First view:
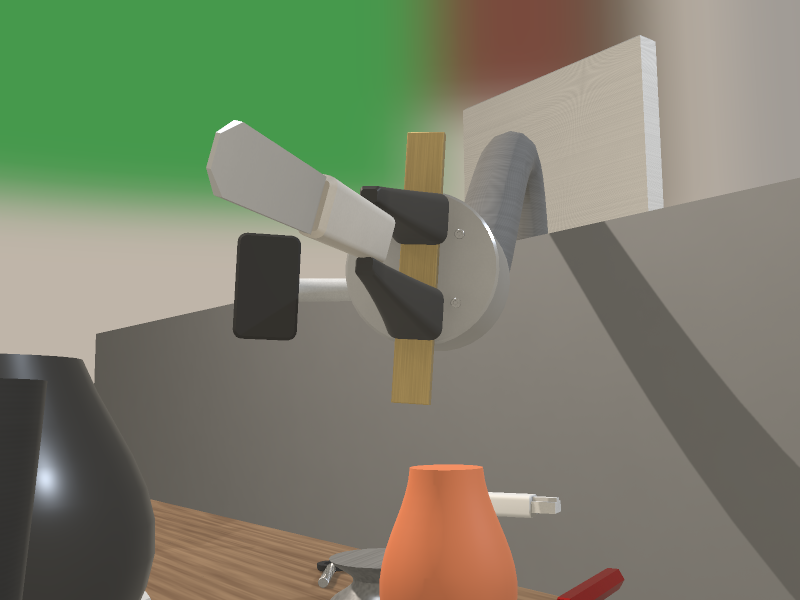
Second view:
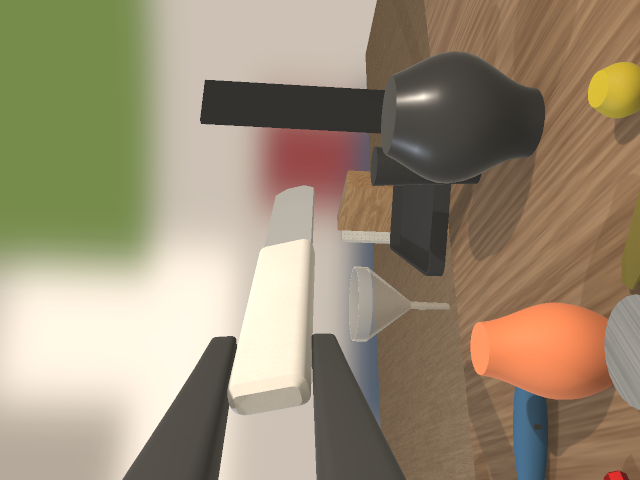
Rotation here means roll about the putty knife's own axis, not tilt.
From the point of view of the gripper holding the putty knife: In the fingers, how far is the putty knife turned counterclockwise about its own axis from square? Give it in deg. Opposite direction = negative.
13
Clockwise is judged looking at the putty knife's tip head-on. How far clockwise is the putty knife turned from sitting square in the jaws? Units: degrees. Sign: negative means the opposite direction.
13
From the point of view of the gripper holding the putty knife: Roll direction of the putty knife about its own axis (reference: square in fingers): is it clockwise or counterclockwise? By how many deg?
13° counterclockwise
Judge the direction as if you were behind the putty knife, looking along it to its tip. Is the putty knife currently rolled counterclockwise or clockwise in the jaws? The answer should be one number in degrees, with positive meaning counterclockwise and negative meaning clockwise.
13
